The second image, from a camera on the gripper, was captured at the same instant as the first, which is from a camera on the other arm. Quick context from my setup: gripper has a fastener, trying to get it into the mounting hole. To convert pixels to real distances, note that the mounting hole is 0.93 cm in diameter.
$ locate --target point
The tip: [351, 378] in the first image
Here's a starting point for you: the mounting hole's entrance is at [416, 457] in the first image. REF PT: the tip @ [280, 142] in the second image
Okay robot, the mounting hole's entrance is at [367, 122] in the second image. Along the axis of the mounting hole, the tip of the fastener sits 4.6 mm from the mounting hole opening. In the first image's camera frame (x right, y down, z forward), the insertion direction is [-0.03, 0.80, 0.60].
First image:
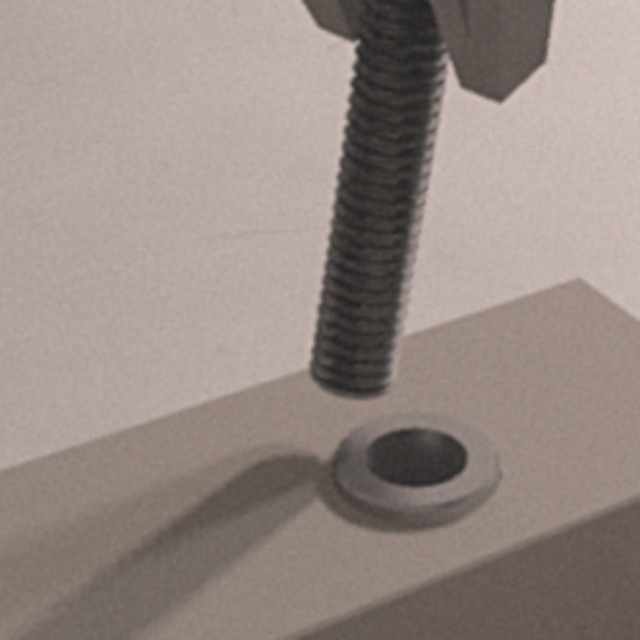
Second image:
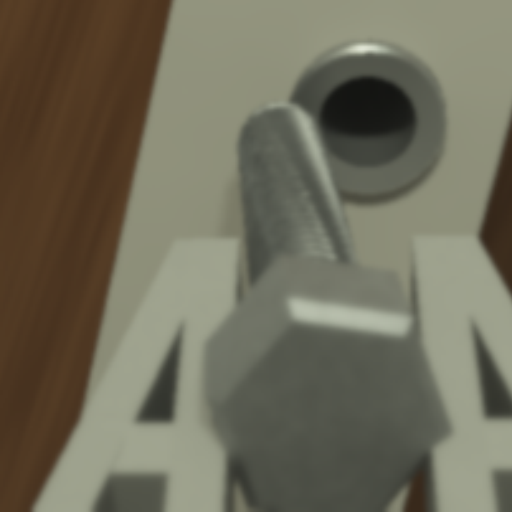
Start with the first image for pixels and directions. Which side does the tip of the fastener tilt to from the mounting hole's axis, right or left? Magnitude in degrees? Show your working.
Tip at [351, 378]
30 mm back along its center line: [400, 67]
If it were straight, that would be at [347, 67]
The difference has a component of 53.4 px right
At about 12.35 px/mm, that's 53.4 / 12.35 = 4.3 mm
Its tail end leans asin(4.3 / 30) = 8° that way, so its tip points left
So: 8° left
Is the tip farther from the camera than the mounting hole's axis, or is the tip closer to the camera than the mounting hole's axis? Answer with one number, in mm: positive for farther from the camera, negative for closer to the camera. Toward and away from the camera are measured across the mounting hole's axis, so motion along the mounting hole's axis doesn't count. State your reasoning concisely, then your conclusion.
The first image: tip at [351, 378], mounting hole at [416, 457]
The second image: tip at [280, 142], mounting hole at [367, 122]
Let g be the gap along the axis, d the offset away from the first image's camera, and s the offset to the right in the first image
s ≈ -5.8 mm
In the first image it looks 7.0 mm out along the axis: 0.81 g + 0.58 d + 0.01 s = 7.0
In the second image it looks 1.2 mm out along the axis: 0.41 g - 0.7 d - 0.59 s = 1.2
Solving: g = 4.5 mm, d = 5.8 mm
So: 5.8
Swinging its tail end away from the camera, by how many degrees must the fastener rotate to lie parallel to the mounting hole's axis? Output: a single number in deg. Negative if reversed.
-2
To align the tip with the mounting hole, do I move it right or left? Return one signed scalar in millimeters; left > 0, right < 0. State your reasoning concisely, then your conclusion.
Tip at [351, 378], mounting hole at [416, 457]
Gap along the axis ≈ 4.6 mm
Pushed straight in, it lands at [352, 420]
Its miss has a component of 64.1 px left
Scale that way ≈ 11.15 px/mm
Offset = 64.1 / 11.15 = 5.7 mm
So: -5.7
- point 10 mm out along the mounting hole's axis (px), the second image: [371, 169]
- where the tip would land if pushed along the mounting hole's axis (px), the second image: [281, 121]
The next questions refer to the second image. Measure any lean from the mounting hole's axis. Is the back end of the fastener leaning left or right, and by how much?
Right, 5°
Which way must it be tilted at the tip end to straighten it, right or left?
right
